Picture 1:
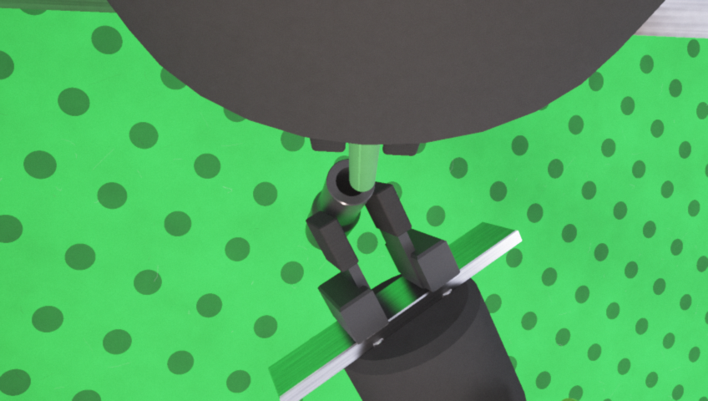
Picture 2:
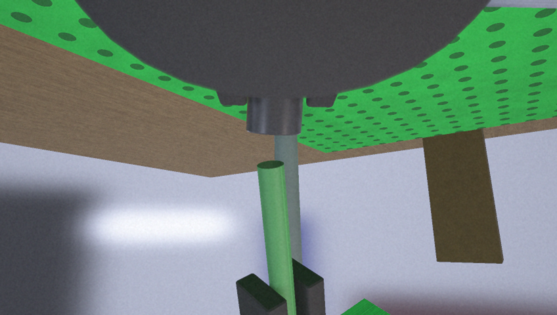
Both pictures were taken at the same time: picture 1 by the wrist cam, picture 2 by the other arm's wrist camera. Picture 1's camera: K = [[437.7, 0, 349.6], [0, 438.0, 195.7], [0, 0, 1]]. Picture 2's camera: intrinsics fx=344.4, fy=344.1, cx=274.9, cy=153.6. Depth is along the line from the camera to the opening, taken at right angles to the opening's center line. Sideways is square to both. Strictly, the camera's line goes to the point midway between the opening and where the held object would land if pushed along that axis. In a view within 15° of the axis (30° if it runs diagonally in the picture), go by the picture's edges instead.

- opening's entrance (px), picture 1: (351, 181)
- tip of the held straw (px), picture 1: (362, 179)
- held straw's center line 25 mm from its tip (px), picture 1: (364, 148)
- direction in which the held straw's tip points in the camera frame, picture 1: [0.01, 0.30, 0.95]
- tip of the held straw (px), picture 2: (270, 164)
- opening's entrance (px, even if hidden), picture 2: (273, 132)
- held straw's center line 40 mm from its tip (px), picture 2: (280, 275)
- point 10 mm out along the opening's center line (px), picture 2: (271, 163)
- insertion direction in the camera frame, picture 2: [0.05, -0.98, -0.17]
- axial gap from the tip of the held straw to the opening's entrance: 9.8 mm
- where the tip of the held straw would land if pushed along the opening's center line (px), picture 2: (272, 133)
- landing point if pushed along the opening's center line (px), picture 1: (357, 188)
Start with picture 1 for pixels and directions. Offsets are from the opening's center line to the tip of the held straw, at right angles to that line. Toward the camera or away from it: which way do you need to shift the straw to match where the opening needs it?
Away
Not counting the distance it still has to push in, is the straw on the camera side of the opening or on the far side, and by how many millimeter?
On the camera side, 1.2 mm.
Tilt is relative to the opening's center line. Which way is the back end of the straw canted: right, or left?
It's canted left.
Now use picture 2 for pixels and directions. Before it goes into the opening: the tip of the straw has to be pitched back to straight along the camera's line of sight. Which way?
Away from the lens
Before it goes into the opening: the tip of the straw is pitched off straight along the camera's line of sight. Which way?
Toward the lens
